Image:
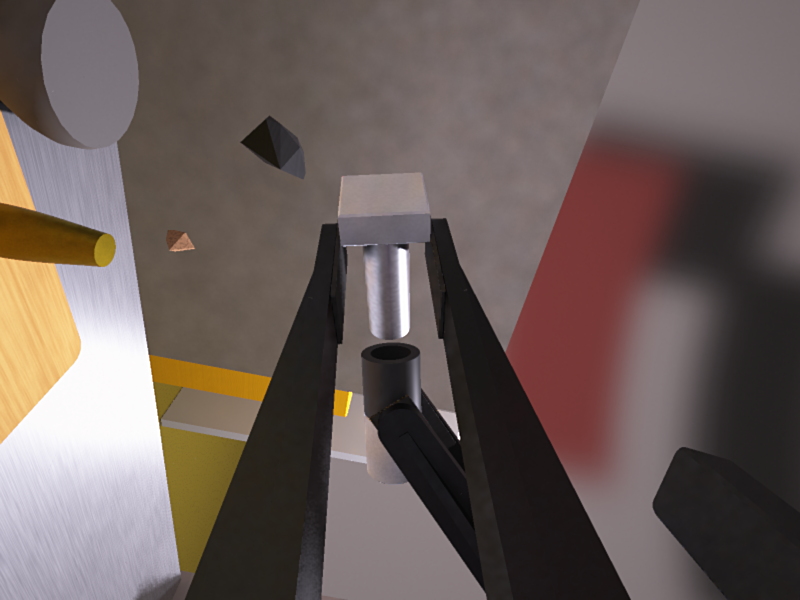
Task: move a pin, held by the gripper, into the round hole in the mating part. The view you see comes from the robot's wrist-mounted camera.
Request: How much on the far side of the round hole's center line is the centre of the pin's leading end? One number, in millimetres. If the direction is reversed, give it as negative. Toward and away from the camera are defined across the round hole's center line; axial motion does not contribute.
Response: 0.1
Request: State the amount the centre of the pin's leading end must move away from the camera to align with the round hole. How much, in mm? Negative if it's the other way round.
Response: -0.1
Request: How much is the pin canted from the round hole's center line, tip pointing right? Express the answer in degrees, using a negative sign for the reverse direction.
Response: 0.6
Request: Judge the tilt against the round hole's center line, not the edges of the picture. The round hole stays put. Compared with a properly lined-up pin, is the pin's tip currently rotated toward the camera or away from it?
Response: The tip is rotated 25.3° away from the camera.
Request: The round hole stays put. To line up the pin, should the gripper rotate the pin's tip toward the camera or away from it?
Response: Rotate the tip 25.3° toward the camera.
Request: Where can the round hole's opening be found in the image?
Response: [390, 352]
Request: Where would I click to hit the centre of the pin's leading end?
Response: [389, 325]
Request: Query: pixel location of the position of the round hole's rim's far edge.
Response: [390, 345]
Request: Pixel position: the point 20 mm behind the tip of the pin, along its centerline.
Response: [387, 273]
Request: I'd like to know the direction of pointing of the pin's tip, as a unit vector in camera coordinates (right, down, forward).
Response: [0.02, 0.77, 0.64]
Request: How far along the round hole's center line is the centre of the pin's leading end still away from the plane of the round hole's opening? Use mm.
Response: 8.8 mm
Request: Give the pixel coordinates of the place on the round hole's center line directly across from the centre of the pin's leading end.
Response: [389, 325]
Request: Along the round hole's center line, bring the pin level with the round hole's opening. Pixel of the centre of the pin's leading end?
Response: [390, 352]
